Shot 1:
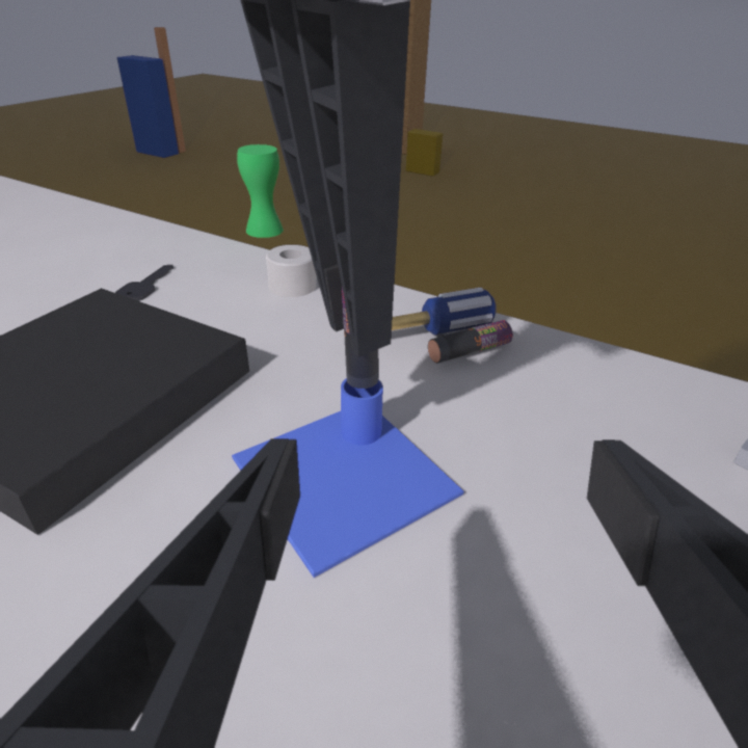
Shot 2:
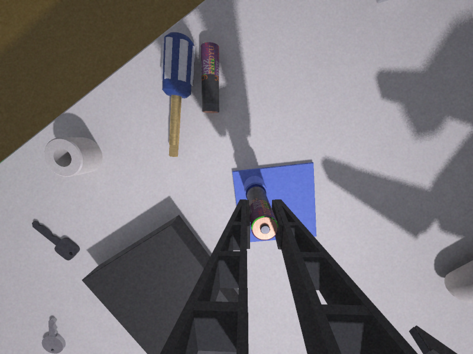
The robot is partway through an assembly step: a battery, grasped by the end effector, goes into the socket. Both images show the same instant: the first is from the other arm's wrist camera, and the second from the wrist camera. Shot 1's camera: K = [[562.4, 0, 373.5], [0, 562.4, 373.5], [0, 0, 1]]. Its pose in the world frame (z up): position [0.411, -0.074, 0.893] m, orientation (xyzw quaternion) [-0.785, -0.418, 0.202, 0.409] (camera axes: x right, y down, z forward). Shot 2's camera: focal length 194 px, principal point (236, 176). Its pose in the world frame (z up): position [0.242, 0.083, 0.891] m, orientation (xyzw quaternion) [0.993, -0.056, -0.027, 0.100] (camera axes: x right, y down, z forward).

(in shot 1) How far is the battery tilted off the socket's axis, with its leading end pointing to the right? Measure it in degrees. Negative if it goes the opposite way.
2
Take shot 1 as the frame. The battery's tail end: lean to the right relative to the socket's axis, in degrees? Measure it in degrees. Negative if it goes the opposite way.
-2
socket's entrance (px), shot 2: (256, 194)
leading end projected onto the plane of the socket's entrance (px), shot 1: (362, 386)
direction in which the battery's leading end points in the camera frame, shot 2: [0.01, -0.26, 0.97]
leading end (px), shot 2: (256, 195)
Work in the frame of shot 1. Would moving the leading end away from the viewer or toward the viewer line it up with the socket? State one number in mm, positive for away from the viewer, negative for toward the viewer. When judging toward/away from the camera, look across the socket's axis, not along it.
0
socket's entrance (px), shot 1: (361, 386)
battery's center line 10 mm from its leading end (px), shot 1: (362, 360)
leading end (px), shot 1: (362, 378)
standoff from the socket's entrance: 4 mm
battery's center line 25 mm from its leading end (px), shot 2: (259, 208)
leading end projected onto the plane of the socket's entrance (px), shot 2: (255, 193)
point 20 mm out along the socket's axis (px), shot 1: (362, 348)
